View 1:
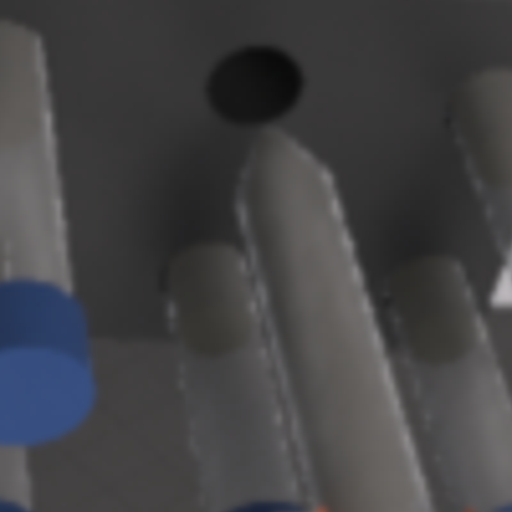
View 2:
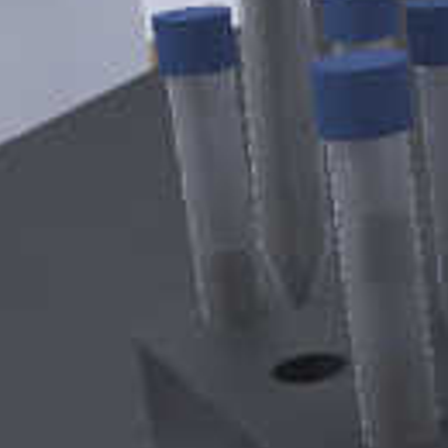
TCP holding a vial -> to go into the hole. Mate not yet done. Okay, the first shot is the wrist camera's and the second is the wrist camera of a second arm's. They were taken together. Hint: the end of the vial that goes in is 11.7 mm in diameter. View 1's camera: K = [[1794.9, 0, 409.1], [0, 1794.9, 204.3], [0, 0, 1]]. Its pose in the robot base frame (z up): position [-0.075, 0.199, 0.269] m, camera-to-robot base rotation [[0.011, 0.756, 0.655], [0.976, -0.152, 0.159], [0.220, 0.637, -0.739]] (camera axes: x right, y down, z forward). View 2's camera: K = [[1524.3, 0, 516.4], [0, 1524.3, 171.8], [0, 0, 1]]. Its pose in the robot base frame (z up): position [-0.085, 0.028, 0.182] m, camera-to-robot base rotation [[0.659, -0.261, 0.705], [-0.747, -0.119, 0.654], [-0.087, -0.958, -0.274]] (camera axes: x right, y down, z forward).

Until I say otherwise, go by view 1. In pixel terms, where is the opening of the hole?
(255,86)
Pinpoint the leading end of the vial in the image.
(268,134)
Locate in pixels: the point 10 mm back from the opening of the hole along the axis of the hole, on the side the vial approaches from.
(267,133)
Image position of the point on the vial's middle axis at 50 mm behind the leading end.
(354,444)
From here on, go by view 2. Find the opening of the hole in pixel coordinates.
(309,368)
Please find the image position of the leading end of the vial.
(300,309)
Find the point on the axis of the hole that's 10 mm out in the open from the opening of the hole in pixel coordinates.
(302,313)
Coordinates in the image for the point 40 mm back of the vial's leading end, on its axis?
(279,73)
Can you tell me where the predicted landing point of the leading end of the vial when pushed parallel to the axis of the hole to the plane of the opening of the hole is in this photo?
(308,368)
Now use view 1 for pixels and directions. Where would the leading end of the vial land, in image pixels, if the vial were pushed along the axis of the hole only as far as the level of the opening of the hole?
(255,84)
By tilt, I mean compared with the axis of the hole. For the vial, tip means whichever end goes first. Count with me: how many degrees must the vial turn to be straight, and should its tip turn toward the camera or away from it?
4 degrees, away from the camera.
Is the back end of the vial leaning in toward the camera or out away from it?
away
